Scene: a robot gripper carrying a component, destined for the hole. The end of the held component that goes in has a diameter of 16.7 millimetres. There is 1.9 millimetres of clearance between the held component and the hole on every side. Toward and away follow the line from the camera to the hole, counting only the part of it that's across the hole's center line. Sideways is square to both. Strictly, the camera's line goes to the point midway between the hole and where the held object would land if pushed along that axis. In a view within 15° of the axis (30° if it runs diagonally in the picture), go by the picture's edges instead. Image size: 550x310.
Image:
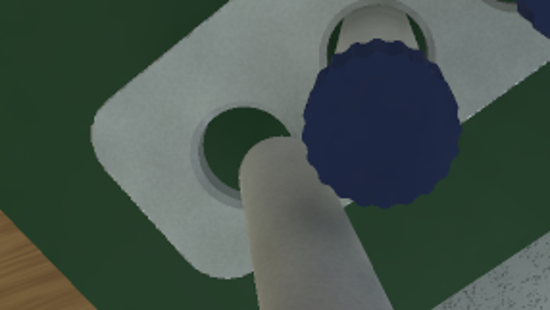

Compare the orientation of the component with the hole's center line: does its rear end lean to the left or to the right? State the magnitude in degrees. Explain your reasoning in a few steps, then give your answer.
Leading end at (280, 175)
50 mm back along its center line: (315, 282)
If it were straight, that would be at (244, 281)
The difference has a component of 64.8 px to the right
At about 7.05 px/mm, that's 64.8 / 7.05 = 9.2 mm
Its rear end leans asin(9.2 / 50) = 11° that way, so its leading end points to the left
Answer: right, 11°
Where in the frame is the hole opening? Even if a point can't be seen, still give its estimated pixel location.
(246, 156)
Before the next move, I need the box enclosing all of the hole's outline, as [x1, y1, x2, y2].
[197, 108, 295, 203]
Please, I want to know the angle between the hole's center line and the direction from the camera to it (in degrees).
18°
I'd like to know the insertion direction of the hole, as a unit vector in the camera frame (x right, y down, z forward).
[0.00, -0.36, 0.93]
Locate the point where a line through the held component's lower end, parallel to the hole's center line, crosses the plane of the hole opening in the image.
(284, 164)
